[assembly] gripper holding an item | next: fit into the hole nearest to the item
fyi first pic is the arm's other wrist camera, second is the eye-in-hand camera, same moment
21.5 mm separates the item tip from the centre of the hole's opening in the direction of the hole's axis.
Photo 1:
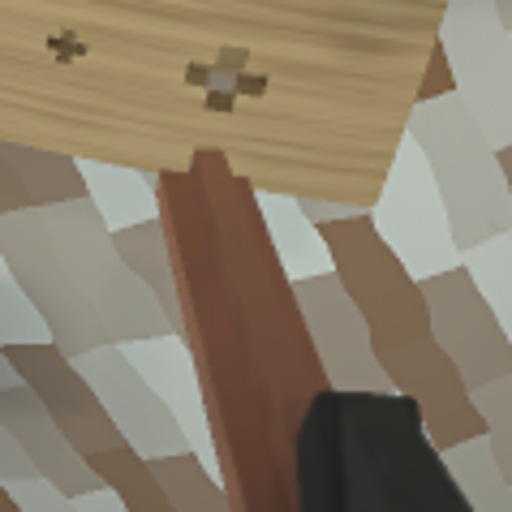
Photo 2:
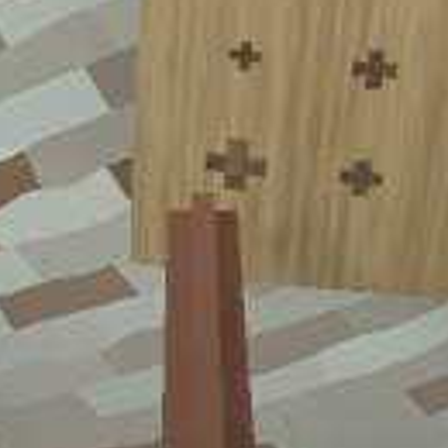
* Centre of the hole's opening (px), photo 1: [226, 79]
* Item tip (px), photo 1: [201, 185]
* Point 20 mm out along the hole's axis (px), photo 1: [226, 166]
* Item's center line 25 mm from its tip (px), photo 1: [237, 301]
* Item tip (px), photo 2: [203, 218]
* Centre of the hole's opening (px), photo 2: [236, 164]
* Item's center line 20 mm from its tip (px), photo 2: [204, 311]
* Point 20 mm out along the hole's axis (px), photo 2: [219, 227]
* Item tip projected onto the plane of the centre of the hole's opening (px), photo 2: [223, 151]
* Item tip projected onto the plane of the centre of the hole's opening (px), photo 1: [204, 90]

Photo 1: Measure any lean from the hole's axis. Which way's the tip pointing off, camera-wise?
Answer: Away from the camera.

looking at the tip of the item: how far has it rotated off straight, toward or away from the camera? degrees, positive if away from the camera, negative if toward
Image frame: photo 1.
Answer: +8°

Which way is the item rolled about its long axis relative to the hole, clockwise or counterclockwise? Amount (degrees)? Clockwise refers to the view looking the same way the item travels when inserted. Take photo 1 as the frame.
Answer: 3° counterclockwise

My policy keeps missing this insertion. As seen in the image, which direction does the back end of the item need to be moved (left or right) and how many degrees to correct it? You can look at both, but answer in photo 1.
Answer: Left, 9 degrees

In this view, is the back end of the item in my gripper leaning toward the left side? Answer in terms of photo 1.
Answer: No

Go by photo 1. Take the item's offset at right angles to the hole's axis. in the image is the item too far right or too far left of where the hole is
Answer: too far left
